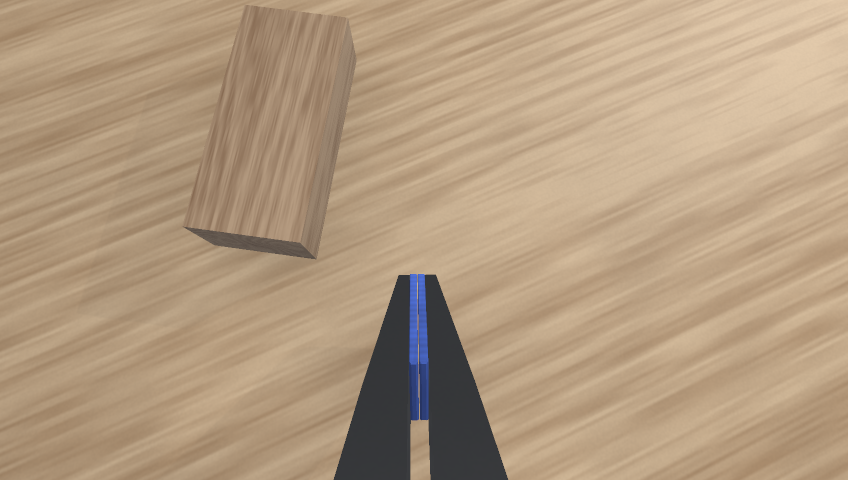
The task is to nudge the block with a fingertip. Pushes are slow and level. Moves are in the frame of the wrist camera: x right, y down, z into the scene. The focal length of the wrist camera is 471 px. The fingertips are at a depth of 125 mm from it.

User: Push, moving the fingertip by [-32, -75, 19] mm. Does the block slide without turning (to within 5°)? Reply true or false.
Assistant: false

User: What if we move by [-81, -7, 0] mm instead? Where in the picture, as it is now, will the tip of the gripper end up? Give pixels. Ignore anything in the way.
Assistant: [113, 273]
